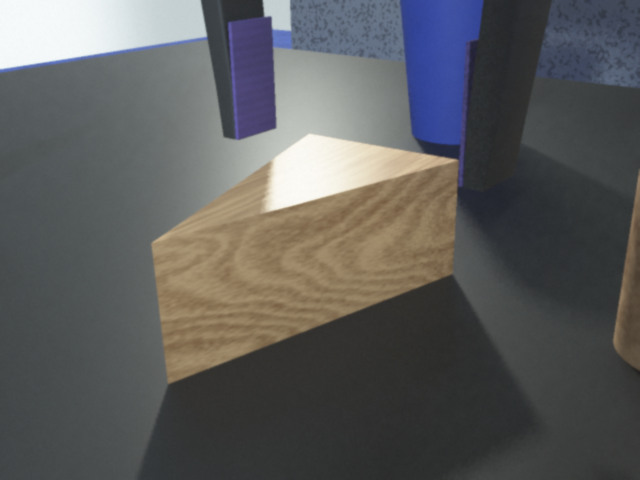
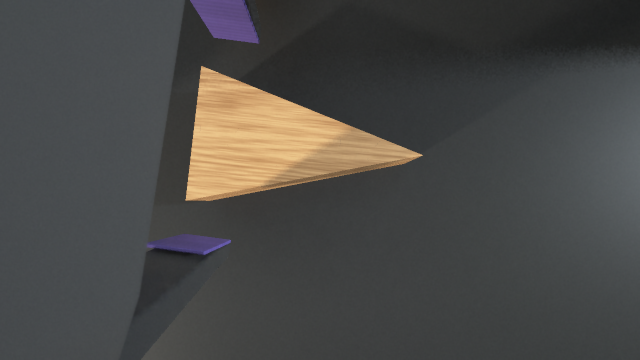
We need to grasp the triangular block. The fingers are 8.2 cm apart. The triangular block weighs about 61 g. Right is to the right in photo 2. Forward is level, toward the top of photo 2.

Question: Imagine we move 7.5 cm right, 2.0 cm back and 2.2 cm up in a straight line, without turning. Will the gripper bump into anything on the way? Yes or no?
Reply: No
